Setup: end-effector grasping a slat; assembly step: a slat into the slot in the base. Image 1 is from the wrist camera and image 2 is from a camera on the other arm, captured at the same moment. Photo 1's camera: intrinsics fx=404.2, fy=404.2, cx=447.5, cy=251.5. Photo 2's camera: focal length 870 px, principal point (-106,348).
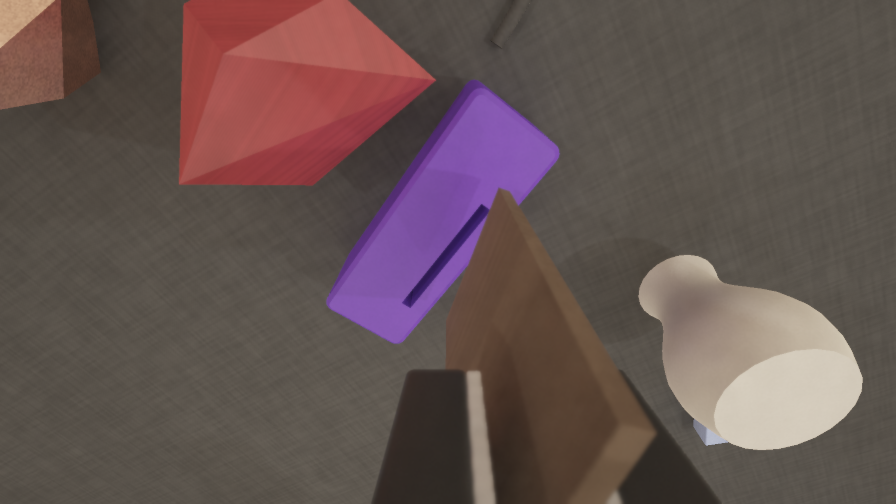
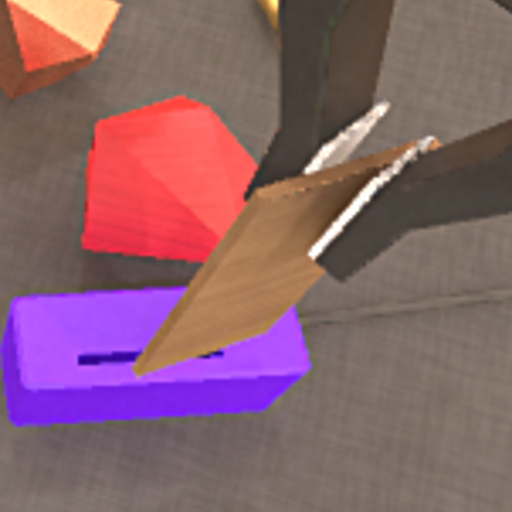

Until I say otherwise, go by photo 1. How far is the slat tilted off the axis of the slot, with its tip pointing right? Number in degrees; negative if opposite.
0
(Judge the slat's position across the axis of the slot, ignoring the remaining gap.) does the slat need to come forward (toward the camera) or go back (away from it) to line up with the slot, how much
back, 6.0 mm
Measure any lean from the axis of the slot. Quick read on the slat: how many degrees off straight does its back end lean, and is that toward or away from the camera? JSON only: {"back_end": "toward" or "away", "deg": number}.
{"back_end": "toward", "deg": 5}
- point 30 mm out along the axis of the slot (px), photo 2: (177,315)
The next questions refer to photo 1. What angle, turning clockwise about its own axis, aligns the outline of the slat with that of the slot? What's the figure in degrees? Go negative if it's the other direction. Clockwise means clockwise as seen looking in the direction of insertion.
17
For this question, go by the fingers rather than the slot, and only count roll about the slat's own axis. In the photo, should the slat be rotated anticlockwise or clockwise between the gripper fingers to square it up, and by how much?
It should be rotated 19° anticlockwise between the fingers.
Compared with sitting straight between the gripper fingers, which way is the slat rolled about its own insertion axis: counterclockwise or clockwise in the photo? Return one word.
clockwise
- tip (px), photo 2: (199,350)
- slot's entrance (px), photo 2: (150,355)
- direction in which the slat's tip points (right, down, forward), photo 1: [0.00, -0.38, 0.93]
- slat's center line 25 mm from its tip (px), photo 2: (232,311)
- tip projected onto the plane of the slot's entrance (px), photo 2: (187,366)
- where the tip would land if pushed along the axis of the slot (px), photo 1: (473,242)
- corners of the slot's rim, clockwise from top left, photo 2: (77,354), (221,345), (224,356), (78,365)
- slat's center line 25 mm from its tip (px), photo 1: (482,298)
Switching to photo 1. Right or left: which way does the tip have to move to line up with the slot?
left
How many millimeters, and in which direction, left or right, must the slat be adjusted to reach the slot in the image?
10.6 mm, left
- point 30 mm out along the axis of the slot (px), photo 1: (442,309)
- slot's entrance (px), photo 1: (443,259)
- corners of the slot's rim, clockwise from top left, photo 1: (481,203), (490,210), (410,308), (401,303)
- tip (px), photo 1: (475,259)
